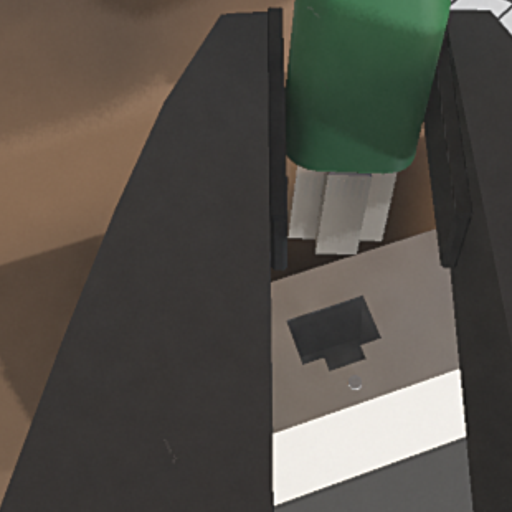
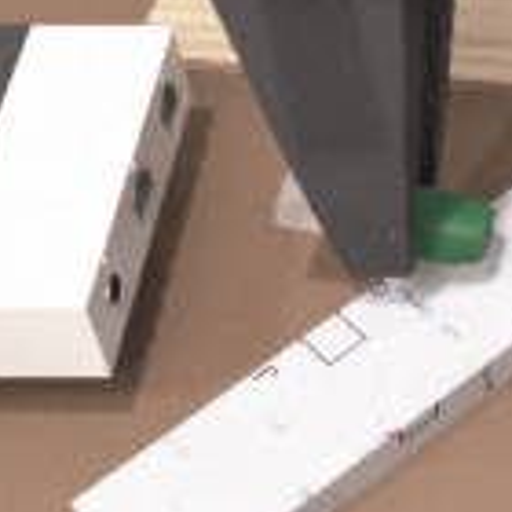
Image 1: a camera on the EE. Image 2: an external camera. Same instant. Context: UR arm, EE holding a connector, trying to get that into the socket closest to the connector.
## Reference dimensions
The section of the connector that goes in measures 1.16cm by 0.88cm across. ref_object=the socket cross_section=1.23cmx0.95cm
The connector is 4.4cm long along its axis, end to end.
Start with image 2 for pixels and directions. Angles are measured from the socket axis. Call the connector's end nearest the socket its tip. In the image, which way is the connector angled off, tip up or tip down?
Tip up

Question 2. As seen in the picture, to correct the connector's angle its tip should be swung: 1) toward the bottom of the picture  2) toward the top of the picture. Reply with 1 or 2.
1

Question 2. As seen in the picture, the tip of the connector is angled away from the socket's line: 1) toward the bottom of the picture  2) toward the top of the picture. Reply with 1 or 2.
2
